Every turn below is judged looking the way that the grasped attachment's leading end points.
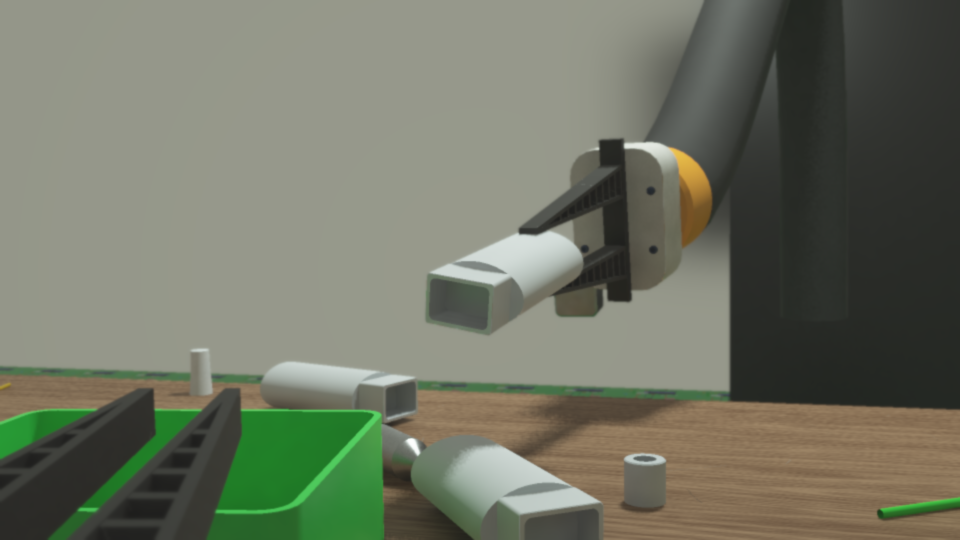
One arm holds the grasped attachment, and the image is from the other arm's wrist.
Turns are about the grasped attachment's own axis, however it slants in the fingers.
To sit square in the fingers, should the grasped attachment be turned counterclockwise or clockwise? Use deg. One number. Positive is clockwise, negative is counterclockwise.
9
